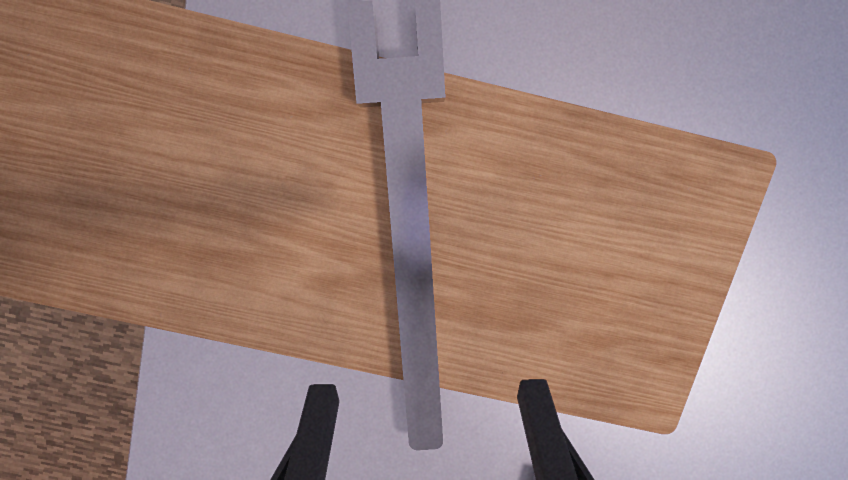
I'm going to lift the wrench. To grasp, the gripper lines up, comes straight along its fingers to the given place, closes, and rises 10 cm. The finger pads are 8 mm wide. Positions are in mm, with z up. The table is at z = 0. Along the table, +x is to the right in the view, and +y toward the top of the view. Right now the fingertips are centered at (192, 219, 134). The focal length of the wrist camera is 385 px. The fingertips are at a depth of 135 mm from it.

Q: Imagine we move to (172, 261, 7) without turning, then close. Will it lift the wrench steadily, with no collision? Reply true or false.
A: true

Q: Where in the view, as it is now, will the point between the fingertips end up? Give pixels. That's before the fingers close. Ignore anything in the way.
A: (395, 223)
